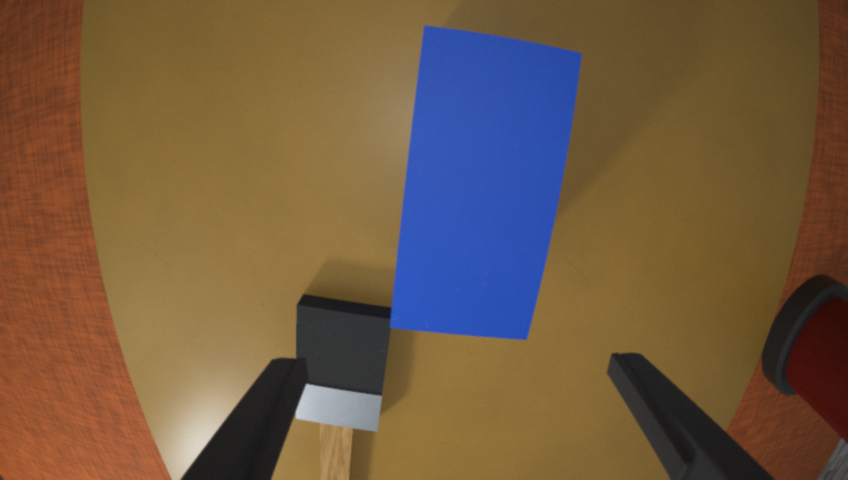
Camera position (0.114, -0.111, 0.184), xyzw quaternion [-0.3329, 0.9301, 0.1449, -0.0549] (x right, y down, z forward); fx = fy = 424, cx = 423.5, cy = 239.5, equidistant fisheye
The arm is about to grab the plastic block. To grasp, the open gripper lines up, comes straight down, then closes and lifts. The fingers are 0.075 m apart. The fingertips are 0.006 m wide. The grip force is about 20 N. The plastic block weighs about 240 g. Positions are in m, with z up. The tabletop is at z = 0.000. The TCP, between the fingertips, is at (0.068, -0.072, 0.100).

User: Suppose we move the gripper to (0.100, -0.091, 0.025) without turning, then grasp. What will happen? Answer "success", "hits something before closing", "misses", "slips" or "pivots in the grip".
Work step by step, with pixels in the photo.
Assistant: Open fingertips: (318, 174) and (513, 175)
Their height above the table: 0.025 m
Way in: a finger hits the plastic block at (537, 184).
Answer: hits something before closing
